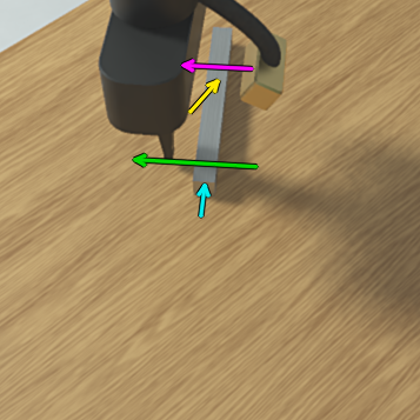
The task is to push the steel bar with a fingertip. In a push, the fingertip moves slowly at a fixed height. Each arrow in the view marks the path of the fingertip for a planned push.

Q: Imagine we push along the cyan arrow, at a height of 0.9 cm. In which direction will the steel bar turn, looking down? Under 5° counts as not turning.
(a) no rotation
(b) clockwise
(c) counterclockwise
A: a
